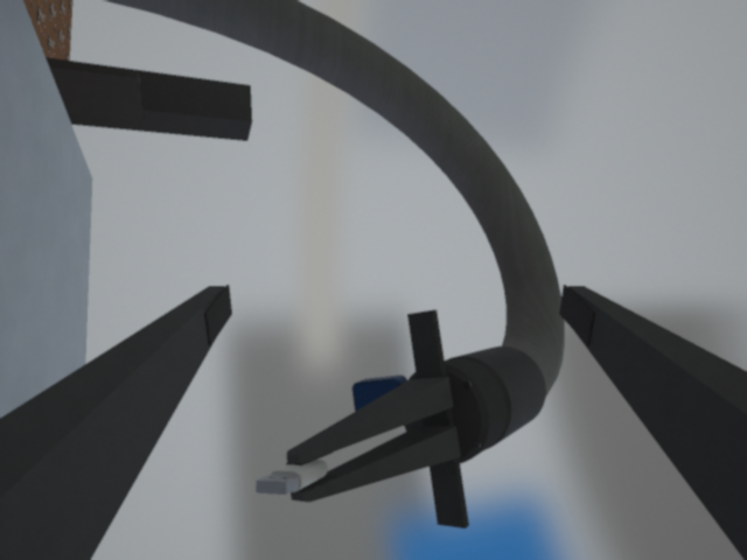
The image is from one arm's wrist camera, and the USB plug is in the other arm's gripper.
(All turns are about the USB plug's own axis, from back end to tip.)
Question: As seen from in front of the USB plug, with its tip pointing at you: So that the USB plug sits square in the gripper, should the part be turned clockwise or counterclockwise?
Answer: counterclockwise

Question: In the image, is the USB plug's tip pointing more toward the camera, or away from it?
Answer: toward

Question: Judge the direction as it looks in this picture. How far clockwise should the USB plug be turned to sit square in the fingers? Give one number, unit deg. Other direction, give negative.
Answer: -6
